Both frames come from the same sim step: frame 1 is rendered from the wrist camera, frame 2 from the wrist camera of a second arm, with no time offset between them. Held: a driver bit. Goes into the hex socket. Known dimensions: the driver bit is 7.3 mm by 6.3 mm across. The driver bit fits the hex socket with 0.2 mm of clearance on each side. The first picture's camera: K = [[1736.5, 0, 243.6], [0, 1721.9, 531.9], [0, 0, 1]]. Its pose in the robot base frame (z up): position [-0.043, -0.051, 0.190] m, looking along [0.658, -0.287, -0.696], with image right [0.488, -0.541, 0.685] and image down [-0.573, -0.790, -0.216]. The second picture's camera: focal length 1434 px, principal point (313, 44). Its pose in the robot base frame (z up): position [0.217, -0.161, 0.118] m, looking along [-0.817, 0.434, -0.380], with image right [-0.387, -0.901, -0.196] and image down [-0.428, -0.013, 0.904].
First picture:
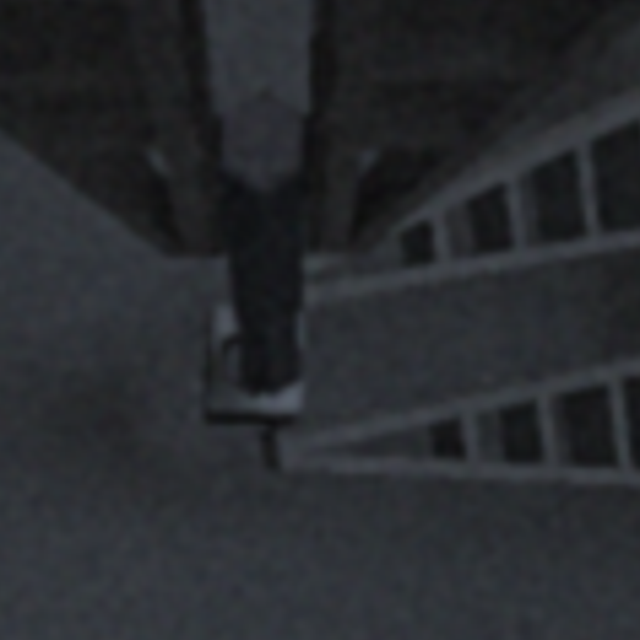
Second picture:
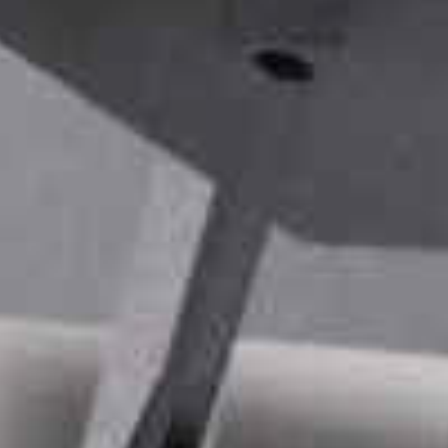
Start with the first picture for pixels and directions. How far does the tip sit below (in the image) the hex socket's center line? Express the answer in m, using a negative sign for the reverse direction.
0.001
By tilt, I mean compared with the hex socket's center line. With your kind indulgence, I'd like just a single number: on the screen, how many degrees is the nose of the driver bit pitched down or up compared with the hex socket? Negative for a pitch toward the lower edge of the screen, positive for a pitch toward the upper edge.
-7°
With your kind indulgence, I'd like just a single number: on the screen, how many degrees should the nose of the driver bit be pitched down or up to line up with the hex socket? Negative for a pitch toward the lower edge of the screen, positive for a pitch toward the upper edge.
+7°
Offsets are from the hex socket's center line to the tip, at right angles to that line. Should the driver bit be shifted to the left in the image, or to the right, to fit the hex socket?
It should be shifted to the left.
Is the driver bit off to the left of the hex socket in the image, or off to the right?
It's off to the right.
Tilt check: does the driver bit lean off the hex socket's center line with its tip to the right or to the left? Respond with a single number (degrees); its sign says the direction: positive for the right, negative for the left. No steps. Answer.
4
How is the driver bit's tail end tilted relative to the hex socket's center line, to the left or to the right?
Left
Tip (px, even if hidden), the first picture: (270, 366)
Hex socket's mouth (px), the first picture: (256, 359)
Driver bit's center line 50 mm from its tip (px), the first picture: (265, 230)
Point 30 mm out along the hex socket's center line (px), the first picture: (271, 328)
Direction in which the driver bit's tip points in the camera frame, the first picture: [0.02, 0.13, 0.99]
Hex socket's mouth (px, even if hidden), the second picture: (276, 29)
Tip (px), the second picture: (284, 63)
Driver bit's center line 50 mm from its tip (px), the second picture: (175, 432)
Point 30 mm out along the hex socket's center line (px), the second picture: (244, 276)
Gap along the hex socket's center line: 0.003 m
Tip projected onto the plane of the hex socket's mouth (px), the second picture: (288, 35)
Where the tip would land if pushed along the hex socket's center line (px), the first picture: (269, 369)
